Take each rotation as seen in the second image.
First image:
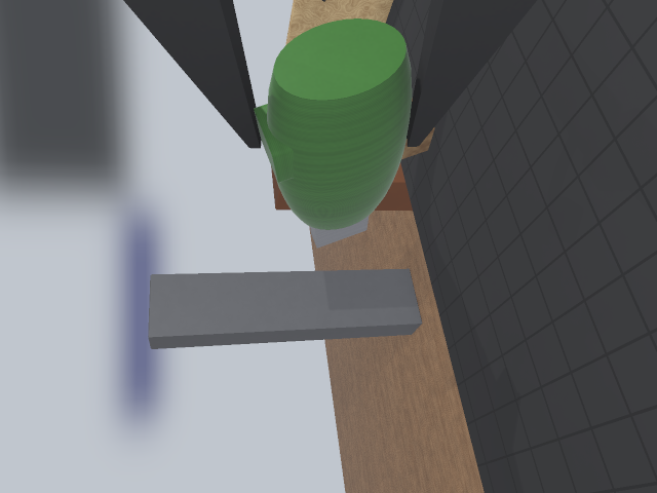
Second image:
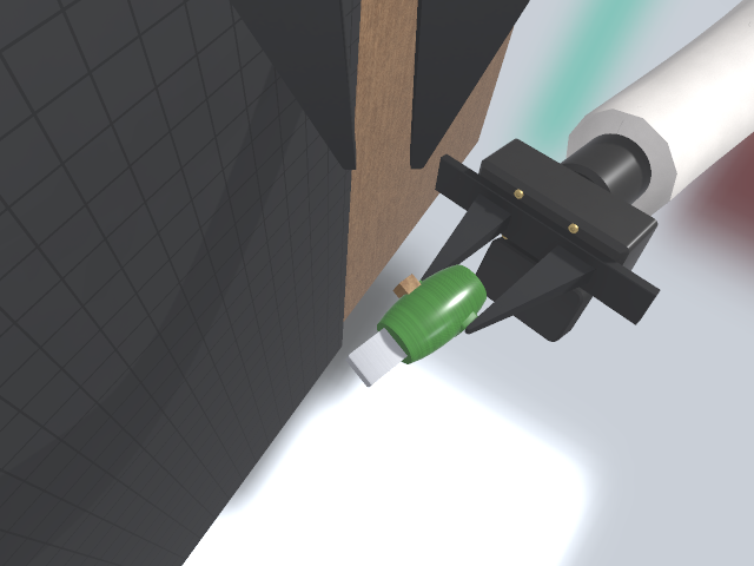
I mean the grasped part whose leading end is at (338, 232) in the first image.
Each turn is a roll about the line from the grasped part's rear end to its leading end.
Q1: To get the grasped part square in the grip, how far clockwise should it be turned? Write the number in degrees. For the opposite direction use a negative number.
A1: -20.9
